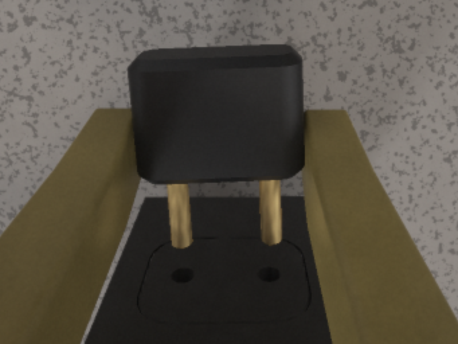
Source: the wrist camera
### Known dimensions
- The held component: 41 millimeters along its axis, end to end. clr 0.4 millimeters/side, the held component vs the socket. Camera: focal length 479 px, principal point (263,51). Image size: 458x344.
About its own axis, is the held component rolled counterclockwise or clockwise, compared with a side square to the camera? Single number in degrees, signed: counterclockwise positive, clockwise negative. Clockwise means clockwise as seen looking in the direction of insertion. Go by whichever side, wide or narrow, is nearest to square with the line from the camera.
-5

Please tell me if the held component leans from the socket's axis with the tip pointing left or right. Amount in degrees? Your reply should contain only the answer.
Right, 3°

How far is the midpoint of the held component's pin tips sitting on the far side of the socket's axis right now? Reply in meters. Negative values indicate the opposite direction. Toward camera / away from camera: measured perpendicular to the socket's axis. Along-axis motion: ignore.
-0.002

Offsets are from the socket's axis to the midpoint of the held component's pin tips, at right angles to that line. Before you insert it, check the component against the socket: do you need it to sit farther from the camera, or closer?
Farther

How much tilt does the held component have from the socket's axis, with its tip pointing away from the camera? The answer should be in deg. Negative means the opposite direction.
1

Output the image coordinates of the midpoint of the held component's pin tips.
(227,242)

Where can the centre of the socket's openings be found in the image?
(226,274)

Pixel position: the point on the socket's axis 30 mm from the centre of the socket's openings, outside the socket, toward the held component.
(226,146)

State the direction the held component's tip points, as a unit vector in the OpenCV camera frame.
[0.04, 0.98, 0.21]

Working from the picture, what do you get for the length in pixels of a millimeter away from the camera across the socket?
2.9

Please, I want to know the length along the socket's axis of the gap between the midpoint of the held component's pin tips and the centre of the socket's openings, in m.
0.009 m

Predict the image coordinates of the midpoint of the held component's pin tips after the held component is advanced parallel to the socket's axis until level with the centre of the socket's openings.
(227,281)

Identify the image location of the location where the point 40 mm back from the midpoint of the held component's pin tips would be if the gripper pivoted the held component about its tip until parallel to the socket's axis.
(227,57)

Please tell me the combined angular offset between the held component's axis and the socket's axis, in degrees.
3°
